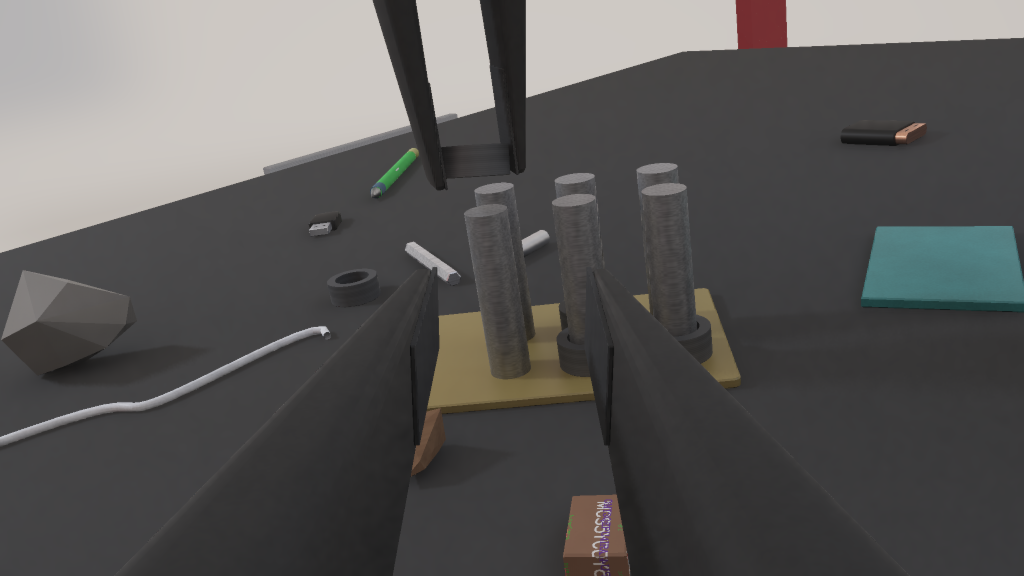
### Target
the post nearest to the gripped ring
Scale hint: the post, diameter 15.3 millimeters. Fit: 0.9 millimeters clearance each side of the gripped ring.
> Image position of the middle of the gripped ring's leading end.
(475, 176)
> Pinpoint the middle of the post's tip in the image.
(485, 210)
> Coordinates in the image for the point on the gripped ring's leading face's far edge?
(474, 177)
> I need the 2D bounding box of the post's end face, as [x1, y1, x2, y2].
[464, 204, 506, 217]
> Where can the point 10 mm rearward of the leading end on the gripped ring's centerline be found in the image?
(473, 148)
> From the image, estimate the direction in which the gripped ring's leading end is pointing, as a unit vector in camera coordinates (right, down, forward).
[0.06, 0.99, 0.13]
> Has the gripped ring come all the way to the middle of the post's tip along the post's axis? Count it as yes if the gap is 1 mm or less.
no
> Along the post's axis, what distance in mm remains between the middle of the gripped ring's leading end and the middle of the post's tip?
10.7 mm
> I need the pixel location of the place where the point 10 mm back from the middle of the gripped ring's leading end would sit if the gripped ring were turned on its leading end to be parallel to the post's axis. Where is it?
(470, 149)
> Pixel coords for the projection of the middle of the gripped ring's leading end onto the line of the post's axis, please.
(480, 181)
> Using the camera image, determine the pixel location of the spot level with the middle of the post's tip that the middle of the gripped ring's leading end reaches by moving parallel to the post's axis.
(479, 205)
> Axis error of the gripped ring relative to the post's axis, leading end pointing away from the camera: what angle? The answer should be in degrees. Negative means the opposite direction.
-13
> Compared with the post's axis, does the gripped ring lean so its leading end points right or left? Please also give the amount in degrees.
left, 5°
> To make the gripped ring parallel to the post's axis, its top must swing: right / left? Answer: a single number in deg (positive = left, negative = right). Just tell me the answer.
5
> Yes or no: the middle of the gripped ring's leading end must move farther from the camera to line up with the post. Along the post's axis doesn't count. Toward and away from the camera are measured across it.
no
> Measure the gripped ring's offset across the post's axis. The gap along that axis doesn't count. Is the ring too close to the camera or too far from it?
Too far
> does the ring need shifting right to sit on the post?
yes
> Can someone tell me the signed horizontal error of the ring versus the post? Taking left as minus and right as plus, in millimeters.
-1.7 mm
